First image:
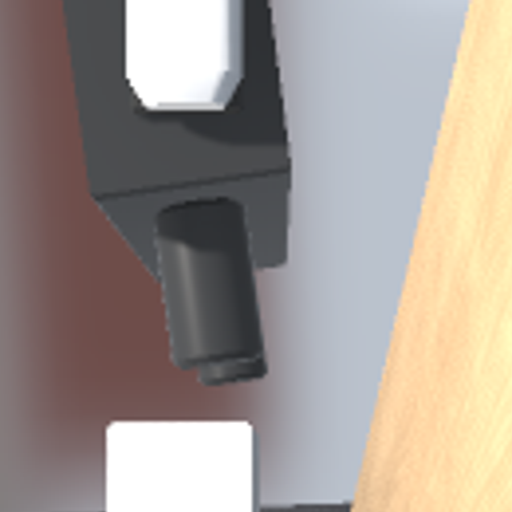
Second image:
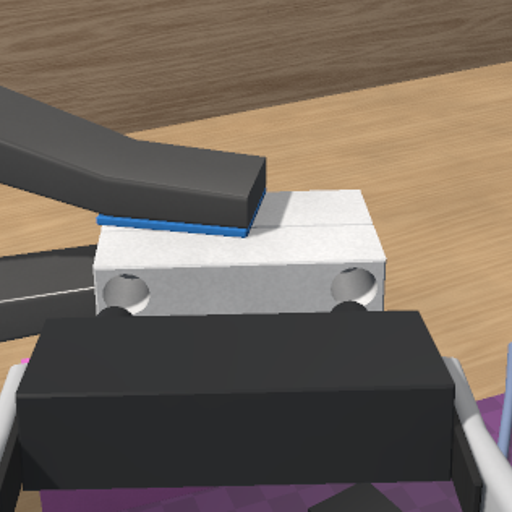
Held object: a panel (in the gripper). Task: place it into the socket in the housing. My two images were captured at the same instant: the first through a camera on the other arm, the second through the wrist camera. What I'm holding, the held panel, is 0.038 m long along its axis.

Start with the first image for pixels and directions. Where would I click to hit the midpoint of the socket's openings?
x=198, y=429
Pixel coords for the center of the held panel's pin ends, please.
x=228, y=374
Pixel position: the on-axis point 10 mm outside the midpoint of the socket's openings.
x=198, y=327
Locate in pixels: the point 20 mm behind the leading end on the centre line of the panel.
x=199, y=167
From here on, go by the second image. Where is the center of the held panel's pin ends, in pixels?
x=232, y=321
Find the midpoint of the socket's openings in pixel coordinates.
x=240, y=291
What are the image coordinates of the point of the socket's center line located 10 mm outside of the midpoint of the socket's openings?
x=242, y=321
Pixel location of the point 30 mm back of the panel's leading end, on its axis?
x=235, y=409
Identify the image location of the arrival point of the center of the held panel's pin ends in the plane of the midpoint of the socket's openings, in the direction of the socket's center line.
x=231, y=305
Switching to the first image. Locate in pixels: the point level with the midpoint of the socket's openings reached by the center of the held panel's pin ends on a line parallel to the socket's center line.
x=228, y=429
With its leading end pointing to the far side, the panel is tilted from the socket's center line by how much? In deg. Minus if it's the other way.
0
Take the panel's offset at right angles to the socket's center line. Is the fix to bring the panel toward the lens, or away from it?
Away from the lens, 2 mm.
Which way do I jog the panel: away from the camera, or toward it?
away
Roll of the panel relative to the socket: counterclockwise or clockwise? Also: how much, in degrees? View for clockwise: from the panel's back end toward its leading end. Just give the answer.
0 deg
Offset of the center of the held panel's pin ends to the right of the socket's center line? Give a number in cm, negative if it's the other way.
0.3
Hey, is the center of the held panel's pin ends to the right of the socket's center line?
Yes
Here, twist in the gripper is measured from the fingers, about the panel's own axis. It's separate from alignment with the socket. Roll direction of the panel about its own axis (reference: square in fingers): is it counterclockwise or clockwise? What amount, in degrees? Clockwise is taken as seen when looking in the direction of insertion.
0 deg
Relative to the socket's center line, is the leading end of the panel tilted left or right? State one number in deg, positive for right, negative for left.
8
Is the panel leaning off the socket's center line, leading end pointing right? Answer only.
Yes
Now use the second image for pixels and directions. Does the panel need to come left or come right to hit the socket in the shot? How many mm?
Right, 2 mm
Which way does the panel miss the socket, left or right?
left
